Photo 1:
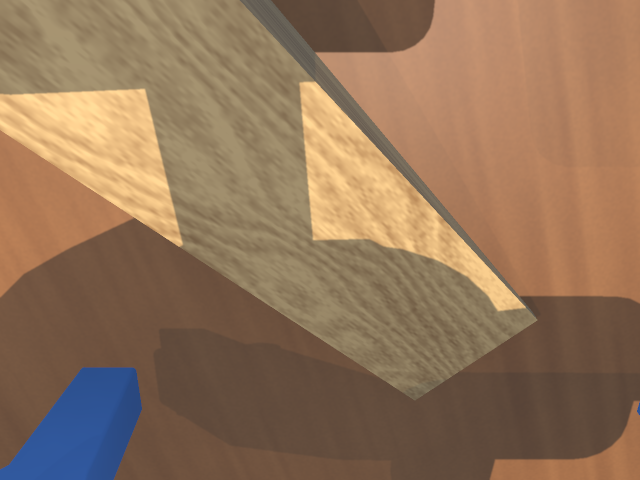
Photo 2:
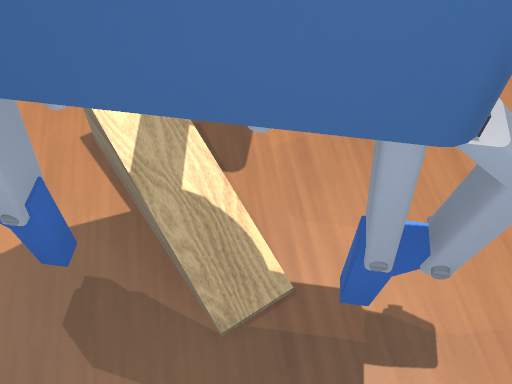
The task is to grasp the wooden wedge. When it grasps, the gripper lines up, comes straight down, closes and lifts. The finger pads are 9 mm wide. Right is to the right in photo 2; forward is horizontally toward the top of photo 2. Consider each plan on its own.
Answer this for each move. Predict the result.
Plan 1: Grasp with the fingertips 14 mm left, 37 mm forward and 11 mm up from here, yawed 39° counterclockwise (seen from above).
The fingers miss it, and close on air.
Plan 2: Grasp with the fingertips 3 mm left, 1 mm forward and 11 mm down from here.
It slips out of the fingers as they lift.
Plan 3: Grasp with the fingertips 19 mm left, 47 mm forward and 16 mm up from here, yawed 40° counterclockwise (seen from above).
The fingers miss it, and close on air.
